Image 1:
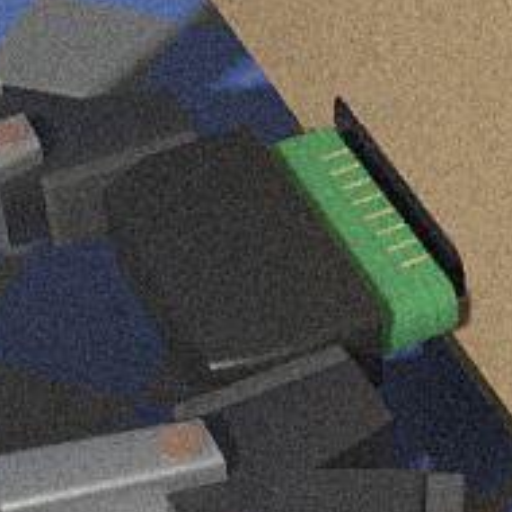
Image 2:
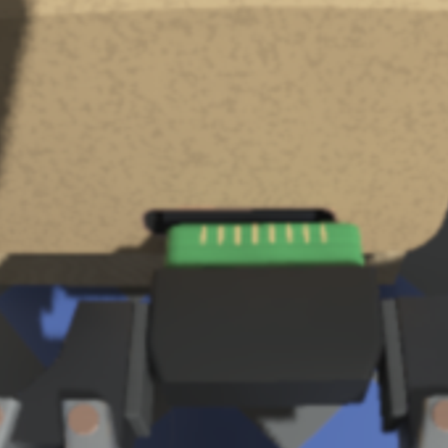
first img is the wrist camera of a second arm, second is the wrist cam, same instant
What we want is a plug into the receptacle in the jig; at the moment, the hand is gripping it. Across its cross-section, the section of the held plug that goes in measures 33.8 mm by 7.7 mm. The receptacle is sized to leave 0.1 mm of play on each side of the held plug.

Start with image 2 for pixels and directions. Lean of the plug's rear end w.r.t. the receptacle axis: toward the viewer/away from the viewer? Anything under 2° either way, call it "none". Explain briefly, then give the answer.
If it were straight, the plug would be seen about 56° from end-on
It's seen about 56° from end-on
Its rear end leans 56 - 56 = 0°
=> none
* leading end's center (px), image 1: [389, 223]
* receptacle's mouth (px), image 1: [396, 193]
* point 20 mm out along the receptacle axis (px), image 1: [245, 245]
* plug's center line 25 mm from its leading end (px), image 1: [195, 293]
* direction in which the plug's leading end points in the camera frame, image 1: [0.84, -0.33, 0.42]
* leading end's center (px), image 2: [263, 235]
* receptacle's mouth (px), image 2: [238, 221]
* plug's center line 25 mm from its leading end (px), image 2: [265, 368]
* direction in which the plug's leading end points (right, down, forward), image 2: [0.01, -0.81, 0.59]
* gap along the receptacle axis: 3.2 mm
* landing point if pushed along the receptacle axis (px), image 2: [263, 221]
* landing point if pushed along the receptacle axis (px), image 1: [413, 215]
